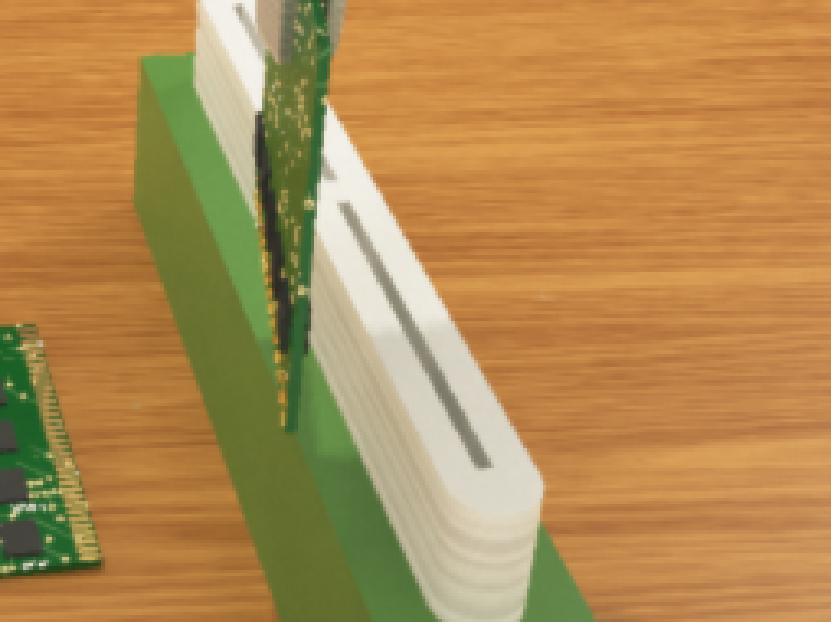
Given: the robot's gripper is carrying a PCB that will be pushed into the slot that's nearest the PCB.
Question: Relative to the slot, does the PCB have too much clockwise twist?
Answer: Yes.
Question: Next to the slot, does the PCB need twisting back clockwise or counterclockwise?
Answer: counterclockwise
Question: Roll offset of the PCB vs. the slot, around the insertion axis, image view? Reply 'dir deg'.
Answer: cw 11
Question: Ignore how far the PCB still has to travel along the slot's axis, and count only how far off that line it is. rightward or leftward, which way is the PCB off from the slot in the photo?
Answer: leftward
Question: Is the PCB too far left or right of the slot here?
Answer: left
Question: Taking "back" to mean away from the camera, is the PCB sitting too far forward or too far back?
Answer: too far forward
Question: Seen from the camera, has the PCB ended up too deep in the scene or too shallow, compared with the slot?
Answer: Too shallow
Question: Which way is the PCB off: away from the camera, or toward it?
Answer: toward
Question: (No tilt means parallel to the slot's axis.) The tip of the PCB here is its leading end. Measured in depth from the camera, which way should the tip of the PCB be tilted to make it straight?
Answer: Away from the camera
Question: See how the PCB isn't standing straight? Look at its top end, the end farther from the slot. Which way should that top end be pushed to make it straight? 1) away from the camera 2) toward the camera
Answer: 2
